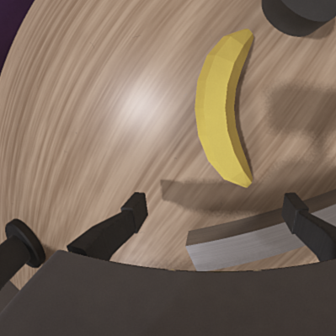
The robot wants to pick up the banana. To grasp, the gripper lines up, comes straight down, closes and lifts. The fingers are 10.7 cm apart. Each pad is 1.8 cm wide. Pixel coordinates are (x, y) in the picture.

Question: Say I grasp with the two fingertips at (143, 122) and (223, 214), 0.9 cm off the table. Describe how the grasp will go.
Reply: The fingers miss it, and close on air.
